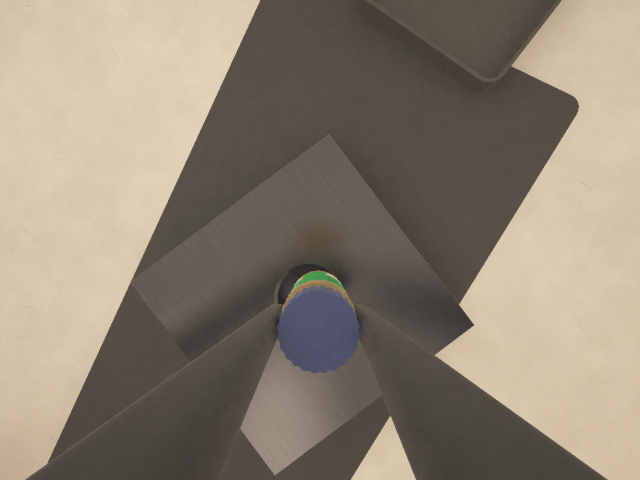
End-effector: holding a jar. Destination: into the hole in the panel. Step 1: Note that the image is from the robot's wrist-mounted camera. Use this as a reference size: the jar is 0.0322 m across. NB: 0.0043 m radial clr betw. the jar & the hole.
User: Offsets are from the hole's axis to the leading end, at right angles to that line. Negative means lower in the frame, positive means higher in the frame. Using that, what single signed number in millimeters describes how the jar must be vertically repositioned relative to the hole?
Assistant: -3.2 mm

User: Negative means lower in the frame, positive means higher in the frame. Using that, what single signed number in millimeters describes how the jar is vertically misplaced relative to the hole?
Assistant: +3.2 mm

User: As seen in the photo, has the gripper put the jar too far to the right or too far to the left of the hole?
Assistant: It has put it too far to the right.

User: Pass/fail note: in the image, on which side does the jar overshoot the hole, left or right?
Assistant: Right
